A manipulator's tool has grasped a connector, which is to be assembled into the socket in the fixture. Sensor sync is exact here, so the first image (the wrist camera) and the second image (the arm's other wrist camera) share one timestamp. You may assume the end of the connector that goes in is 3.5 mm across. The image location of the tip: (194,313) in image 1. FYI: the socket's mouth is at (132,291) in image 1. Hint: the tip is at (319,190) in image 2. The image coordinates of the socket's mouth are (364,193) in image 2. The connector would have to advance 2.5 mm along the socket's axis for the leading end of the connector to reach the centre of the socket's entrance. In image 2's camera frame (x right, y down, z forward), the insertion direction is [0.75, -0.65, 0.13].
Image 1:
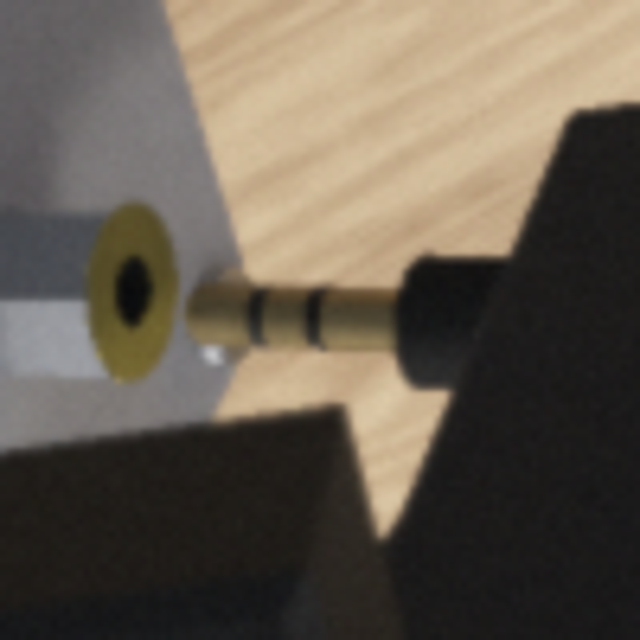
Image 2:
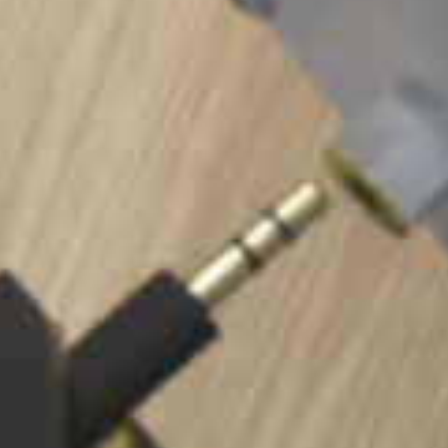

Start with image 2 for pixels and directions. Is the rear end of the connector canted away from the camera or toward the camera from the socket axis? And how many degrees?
toward, 1°
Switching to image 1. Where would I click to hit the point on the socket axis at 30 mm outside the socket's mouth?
(638,294)
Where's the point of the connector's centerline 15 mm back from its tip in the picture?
(438,322)
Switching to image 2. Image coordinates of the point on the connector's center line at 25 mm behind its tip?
(88,389)
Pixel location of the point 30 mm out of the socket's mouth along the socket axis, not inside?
(90,439)
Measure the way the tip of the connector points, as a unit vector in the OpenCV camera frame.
[0.76, -0.63, 0.15]
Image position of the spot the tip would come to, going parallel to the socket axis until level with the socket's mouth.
(341,170)
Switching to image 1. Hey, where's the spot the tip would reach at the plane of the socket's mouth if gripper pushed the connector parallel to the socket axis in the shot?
(154,312)
